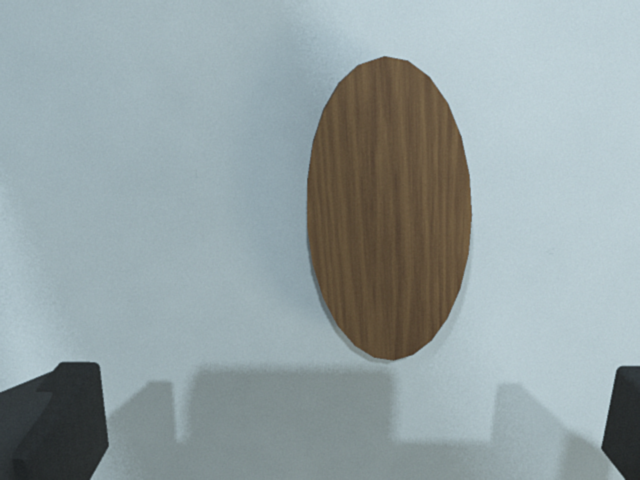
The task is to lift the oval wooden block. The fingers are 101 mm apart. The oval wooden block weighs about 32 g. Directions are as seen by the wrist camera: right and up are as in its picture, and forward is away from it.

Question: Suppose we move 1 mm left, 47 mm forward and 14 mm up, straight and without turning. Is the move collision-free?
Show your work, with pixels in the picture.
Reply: Path of the gripper's tip: (358, 407) to (344, 309)
Height above the table: 75 mm to 26 mm
Nothing is in the way.
Answer: Yes.

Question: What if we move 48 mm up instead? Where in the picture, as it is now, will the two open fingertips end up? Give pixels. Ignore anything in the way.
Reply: (105, 166) and (607, 173)

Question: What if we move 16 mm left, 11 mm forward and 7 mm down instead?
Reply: (54, 423) and (510, 425)
